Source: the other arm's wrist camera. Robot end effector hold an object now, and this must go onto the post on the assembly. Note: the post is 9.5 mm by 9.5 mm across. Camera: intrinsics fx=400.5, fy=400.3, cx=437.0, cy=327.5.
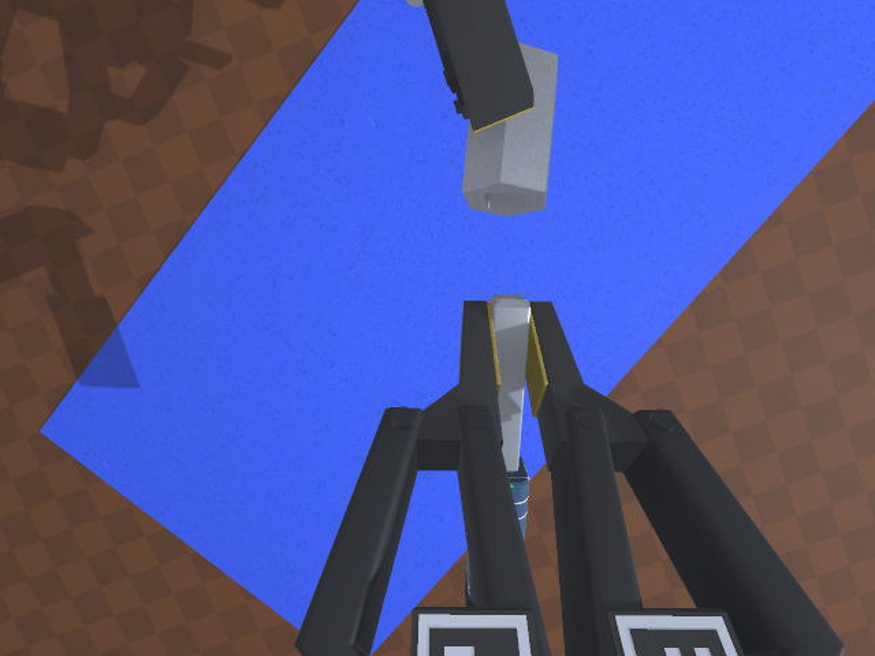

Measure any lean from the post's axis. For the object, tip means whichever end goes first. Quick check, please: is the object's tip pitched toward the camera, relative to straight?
Yes
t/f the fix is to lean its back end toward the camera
true
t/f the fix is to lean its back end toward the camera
true
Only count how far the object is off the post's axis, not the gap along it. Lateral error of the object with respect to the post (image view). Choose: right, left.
Left
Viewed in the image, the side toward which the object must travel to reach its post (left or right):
Right
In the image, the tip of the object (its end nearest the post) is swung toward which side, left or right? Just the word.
left
